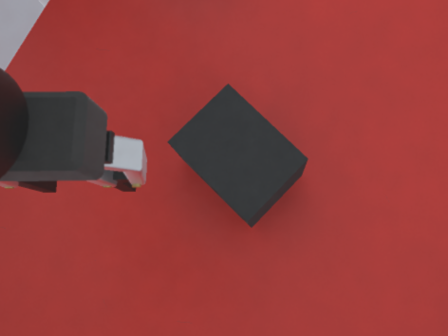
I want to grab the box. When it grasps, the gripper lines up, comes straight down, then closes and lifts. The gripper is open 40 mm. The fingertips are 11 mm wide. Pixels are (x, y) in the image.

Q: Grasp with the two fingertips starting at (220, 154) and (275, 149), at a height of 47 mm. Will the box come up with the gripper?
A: No.
